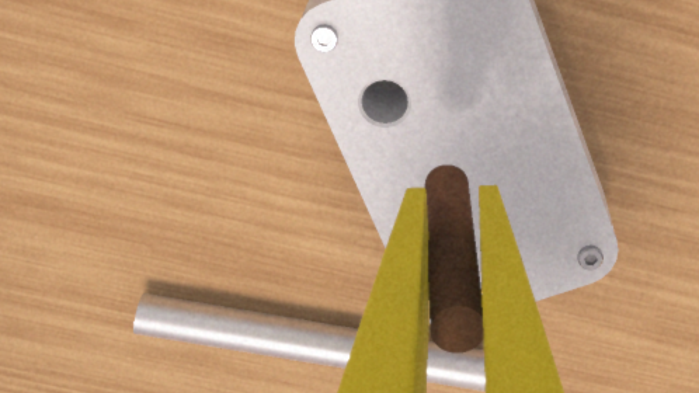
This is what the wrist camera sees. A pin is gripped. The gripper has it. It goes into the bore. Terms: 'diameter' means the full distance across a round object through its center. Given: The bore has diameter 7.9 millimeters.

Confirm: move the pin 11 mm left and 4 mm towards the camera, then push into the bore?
No. Swing the pin's rear end 2.6° left, pivoting on its tip. Then make that move, and slide it straight in.

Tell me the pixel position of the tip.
[446, 184]

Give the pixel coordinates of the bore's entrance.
[384, 103]

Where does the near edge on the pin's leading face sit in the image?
[448, 164]

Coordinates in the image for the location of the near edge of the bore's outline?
[386, 81]

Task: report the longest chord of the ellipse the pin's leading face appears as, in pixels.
44 px

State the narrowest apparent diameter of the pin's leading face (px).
39 px

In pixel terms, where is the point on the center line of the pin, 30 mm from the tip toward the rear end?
[454, 289]

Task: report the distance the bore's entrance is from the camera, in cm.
18.9 cm

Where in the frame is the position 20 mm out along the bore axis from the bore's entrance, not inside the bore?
[376, 152]

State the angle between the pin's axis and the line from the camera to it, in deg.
26.8°

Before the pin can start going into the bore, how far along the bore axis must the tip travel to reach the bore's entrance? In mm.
21 mm

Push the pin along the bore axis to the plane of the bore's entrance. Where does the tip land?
[447, 129]

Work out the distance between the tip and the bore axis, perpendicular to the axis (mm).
12 mm
